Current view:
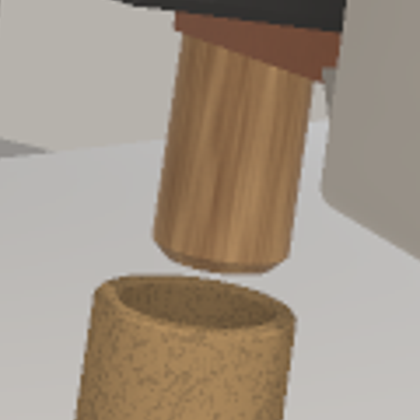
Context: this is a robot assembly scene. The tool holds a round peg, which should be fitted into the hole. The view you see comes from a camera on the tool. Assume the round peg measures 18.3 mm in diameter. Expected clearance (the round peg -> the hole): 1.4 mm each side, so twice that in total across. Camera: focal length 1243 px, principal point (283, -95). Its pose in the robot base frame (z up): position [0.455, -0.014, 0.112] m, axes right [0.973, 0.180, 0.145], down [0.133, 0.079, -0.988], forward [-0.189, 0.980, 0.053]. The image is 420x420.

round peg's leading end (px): (218, 260)
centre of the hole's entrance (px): (196, 302)
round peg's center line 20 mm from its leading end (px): (240, 108)
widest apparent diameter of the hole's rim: 155 px
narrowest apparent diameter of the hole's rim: 42 px
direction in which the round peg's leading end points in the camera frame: [-0.15, 0.99, -0.05]
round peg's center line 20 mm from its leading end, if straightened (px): (240, 108)
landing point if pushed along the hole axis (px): (210, 314)
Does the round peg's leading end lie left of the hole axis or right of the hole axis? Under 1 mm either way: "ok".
right
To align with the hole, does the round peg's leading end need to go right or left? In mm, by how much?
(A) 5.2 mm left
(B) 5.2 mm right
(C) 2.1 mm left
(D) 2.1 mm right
C
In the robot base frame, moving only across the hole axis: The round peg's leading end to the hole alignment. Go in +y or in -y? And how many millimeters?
+y, 4.5 mm
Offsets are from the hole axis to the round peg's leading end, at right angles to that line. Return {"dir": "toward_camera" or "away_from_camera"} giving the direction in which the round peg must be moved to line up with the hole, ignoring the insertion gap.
{"dir": "away_from_camera"}
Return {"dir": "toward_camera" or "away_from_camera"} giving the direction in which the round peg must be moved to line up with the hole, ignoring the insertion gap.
{"dir": "away_from_camera"}
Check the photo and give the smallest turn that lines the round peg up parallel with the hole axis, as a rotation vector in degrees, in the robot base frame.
[0, 0, 0]
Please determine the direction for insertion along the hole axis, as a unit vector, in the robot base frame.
[0.00, 0.00, -1.00]
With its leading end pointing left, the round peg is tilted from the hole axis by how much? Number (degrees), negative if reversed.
0
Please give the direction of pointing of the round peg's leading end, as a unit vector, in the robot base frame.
[0.00, 0.00, -1.00]
